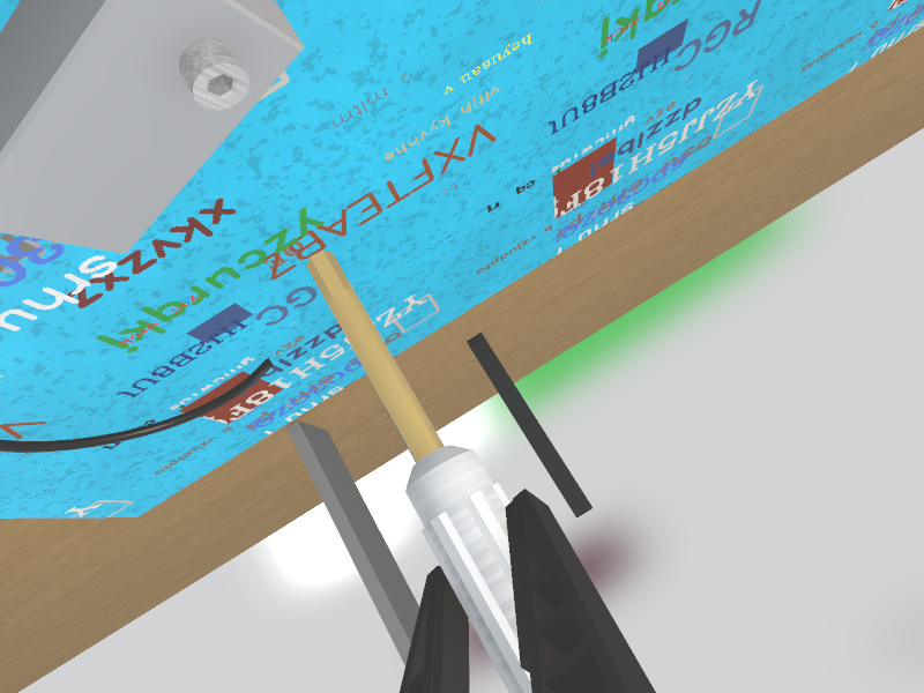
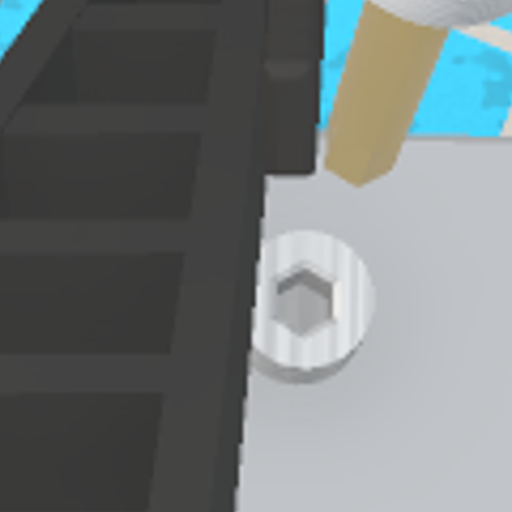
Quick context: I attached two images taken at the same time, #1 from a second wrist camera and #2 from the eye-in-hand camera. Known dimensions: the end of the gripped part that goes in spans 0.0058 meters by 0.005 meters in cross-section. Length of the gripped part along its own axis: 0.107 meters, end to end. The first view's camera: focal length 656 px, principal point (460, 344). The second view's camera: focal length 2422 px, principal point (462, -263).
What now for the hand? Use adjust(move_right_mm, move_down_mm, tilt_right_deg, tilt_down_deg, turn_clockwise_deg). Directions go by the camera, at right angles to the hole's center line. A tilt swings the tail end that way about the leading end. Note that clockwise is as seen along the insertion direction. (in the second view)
adjust(0.0, 0.0, 0, 0, 0)
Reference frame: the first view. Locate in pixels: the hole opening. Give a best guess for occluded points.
(221, 87)
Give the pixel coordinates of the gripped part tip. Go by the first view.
(318, 258)
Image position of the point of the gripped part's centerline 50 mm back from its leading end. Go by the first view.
(443, 476)
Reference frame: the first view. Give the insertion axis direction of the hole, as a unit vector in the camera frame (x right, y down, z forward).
[-0.50, -0.81, 0.30]
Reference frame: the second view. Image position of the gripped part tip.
(358, 151)
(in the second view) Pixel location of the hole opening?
(305, 298)
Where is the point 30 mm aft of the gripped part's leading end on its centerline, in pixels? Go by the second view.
(405, 19)
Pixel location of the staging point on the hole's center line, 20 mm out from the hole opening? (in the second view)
(324, 246)
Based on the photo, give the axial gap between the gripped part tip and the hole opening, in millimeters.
48.9 mm
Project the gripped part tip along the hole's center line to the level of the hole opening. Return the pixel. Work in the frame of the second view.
(305, 298)
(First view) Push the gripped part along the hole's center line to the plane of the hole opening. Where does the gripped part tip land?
(221, 87)
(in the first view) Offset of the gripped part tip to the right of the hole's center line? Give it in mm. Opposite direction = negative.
0.0
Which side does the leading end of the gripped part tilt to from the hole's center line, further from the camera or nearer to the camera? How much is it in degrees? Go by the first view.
0°
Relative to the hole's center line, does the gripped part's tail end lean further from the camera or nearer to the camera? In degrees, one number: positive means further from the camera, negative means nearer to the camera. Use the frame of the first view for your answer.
0
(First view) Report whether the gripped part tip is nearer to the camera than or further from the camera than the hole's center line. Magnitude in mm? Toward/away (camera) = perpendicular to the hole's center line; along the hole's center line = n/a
0.0 mm
